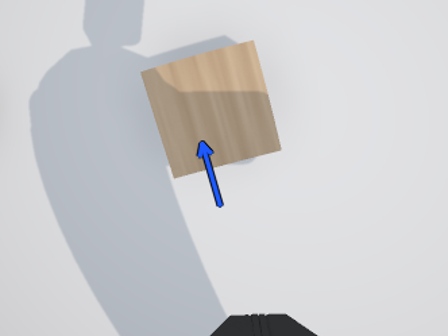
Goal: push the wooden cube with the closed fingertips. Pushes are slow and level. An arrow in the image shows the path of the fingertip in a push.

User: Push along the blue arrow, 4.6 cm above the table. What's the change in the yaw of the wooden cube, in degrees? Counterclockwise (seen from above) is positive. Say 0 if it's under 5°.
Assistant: -15
